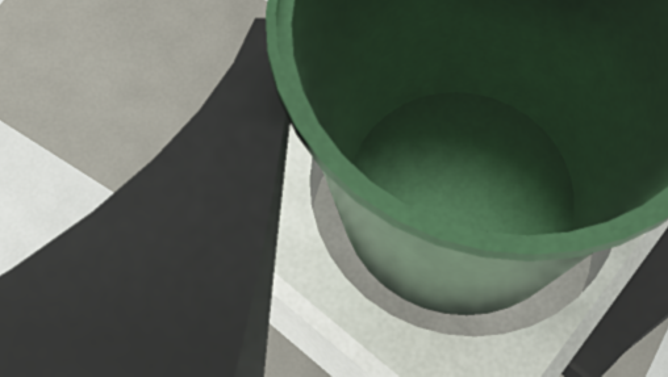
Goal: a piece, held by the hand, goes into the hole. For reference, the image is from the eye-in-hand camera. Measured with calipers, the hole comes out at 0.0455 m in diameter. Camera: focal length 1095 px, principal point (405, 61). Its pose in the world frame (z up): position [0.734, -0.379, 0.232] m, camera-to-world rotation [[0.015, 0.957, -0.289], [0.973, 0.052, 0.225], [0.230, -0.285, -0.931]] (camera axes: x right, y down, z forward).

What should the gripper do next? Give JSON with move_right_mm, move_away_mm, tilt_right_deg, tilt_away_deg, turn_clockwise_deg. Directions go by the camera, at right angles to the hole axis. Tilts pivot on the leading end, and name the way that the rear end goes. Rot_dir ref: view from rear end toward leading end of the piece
{"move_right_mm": 0.2, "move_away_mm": 3.9, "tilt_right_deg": 0, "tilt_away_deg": 0, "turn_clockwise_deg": 0}
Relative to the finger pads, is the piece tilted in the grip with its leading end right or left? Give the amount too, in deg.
0.1 deg left
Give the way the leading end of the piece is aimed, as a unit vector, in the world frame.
[0.20, 0.16, -0.97]
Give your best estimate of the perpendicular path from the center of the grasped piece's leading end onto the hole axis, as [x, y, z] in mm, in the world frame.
[-3.5, 1.5, -0.5]
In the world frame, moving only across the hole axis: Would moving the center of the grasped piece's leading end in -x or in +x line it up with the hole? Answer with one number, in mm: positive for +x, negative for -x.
-3.5
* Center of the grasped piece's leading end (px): (460, 196)
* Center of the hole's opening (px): (466, 180)
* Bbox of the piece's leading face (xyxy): [340, 89, 579, 315]
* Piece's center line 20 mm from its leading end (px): (478, 138)
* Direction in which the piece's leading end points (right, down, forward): [-0.06, 0.47, 0.88]
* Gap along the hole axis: 2.9 mm
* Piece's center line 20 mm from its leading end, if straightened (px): (477, 138)
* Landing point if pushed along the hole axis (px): (458, 203)
